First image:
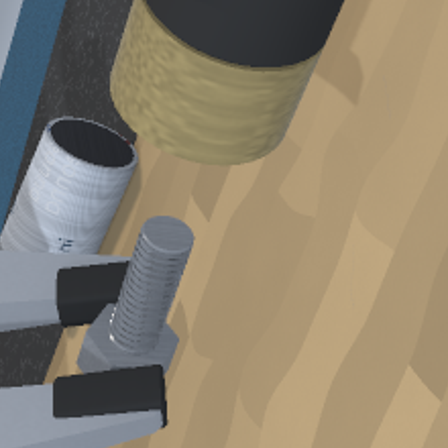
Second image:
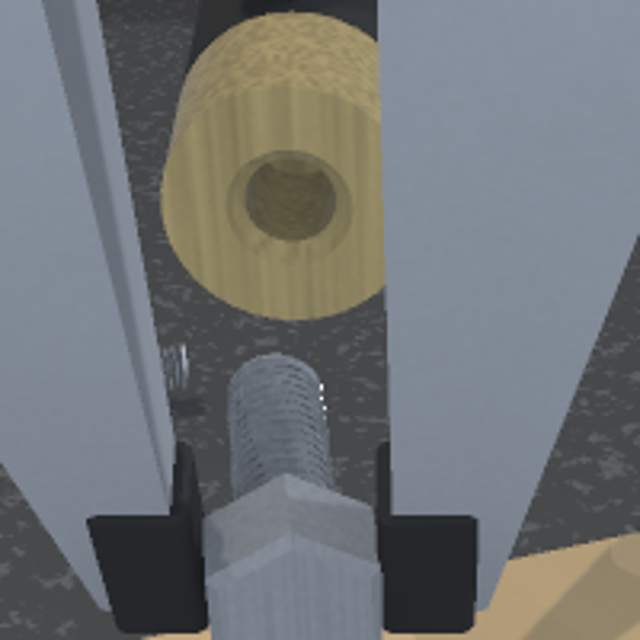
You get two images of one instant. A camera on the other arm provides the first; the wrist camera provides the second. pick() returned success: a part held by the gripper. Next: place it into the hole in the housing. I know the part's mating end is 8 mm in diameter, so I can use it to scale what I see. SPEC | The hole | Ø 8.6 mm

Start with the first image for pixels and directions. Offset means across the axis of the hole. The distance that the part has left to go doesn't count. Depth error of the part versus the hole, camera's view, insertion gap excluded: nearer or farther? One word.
farther
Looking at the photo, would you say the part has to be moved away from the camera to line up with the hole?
No
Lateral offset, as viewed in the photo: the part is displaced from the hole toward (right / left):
Right
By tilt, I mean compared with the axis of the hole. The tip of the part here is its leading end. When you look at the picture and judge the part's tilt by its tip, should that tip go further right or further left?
The tip should go further right.
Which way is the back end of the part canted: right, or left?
It's canted right.
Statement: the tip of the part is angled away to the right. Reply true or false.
false
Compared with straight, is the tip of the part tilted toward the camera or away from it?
The tip is tilted 6° away from the camera.
